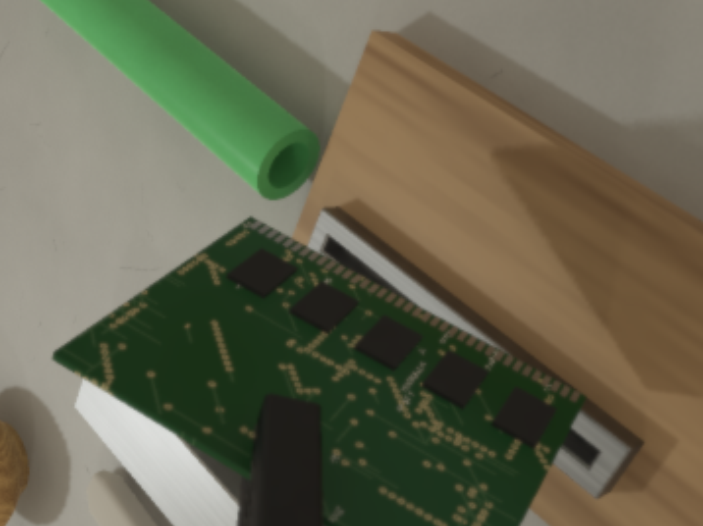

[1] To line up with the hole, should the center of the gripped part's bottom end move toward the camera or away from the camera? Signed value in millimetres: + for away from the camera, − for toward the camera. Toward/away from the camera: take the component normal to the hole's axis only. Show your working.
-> Leading end at [410, 304], hole at [446, 341]
Gap along the axis ≈ 14.2 mm
Pushed straight in, it lands at [451, 296]
Its miss has a component of 14.9 px toward the camera
Scale that way ≈ 3.9 px/mm
Offset = 14.9 / 3.9 = 3.8 mm
=> 3.8
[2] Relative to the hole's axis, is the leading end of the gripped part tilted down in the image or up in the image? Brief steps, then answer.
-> Leading end at [410, 304]
50 mm back along its center line: [290, 434]
If it were straight, that would be at [224, 344]
The difference has a component of 103.0 px down in the image
At about 6.17 px/mm, that's 103.0 / 6.17 = 16.7 mm
Its back end leans asin(16.7 / 50) = 20° that way, so its leading end points up in the image
=> Up
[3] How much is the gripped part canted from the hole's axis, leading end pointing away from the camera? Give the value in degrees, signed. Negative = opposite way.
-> 8
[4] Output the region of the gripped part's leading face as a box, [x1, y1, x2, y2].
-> [256, 219, 579, 397]
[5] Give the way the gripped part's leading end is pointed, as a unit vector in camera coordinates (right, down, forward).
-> [0.47, -0.47, 0.74]
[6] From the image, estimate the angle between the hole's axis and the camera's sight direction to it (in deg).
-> 36
